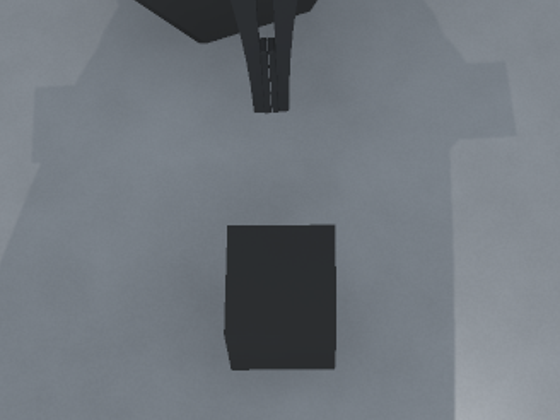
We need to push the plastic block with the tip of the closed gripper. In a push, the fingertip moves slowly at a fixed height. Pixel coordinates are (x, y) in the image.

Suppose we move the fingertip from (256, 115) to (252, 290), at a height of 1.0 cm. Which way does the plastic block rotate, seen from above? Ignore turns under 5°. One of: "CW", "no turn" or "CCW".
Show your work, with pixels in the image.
In the image, it goes mostly down.
The center of mass is at (282, 298). Projected to the push's height, it's at (282, 303).
The push's line passes left of the center of mass.
Pushing down, left of the center of mass, turns it counterclockwise.
Answer: CCW
